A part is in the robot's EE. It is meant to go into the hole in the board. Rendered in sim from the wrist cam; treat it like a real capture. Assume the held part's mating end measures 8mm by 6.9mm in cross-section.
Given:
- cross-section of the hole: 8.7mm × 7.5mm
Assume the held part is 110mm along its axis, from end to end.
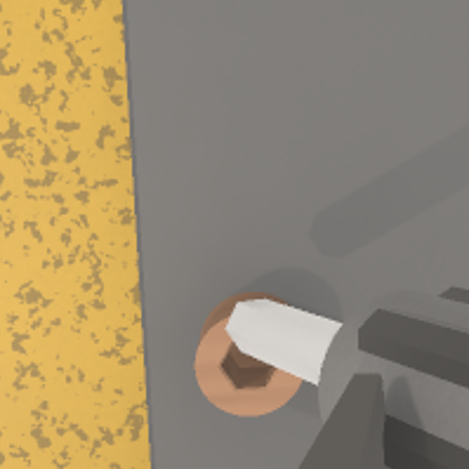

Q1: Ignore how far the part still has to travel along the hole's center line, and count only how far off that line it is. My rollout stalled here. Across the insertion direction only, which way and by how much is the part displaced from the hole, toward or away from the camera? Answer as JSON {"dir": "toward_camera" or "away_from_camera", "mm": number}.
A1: {"dir": "toward_camera", "mm": 9.3}
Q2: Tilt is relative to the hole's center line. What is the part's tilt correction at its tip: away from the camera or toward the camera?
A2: The tip needs 12° toward the camera.
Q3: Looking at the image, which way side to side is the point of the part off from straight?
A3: Left
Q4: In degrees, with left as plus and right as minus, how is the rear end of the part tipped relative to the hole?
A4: -19°
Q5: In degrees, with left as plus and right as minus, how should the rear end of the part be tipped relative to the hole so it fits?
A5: +19°
